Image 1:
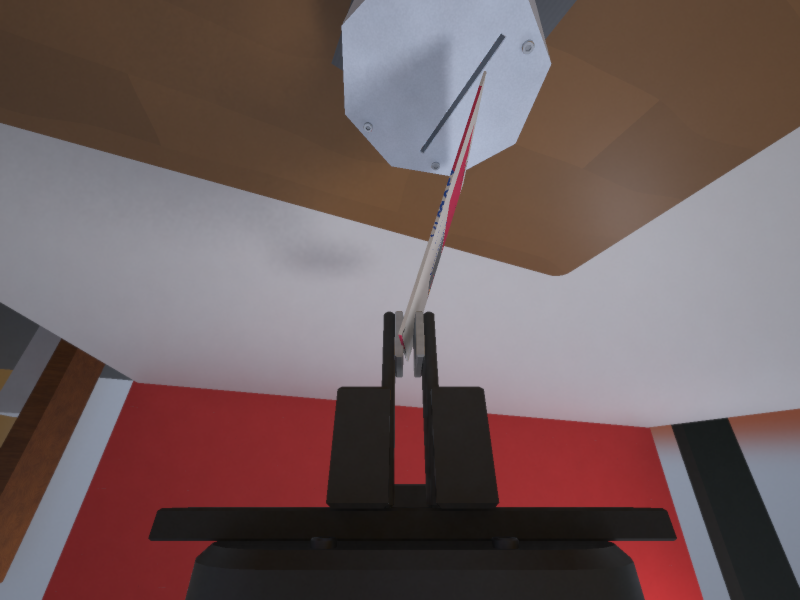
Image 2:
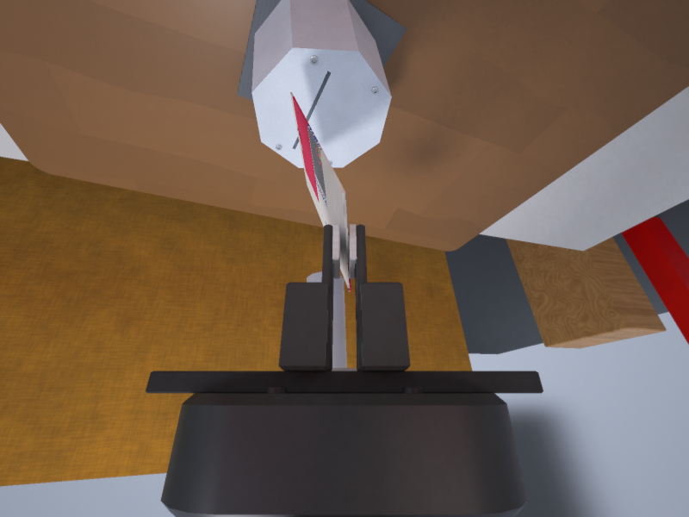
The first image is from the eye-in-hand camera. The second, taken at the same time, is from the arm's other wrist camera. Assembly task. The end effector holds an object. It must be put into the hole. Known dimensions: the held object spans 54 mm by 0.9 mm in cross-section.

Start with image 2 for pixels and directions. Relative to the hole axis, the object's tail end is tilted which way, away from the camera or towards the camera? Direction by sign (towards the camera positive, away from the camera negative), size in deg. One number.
15
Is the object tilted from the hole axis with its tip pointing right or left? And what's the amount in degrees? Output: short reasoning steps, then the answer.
Tip at [300, 144]
50 mm back along its center line: [323, 196]
If it were straight, that would be at [304, 218]
The difference has a component of 19.8 px right
At about 2.14 px/mm, that's 19.8 / 2.14 = 9.3 mm
Its tail end leans asin(9.3 / 50) = 11° that way, so its tip points left
=> left, 11 degrees
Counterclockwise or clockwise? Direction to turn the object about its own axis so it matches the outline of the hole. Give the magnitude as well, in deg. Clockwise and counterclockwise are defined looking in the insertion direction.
clockwise, 29 degrees
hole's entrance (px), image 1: [456, 103]
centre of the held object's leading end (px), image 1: [471, 138]
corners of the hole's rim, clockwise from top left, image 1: [500, 34], [504, 38], [423, 152], [420, 150]
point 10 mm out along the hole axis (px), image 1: [455, 116]
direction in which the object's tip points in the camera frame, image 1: [0.31, -0.91, 0.26]
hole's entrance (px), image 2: [309, 115]
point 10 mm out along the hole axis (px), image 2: [310, 126]
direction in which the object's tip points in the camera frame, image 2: [-0.31, -0.72, 0.62]
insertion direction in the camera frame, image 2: [-0.11, -0.89, 0.44]
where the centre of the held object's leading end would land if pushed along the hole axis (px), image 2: [298, 116]
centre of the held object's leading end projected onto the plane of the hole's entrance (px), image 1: [471, 104]
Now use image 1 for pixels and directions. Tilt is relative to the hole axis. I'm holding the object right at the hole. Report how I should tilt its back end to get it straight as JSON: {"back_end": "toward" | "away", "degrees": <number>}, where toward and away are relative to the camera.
{"back_end": "toward", "degrees": 13}
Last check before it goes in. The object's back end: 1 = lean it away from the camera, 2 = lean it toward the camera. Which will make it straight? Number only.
2
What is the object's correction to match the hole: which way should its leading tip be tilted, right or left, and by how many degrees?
Left, 13 degrees
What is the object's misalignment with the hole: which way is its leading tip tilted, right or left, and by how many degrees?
Right, 13 degrees
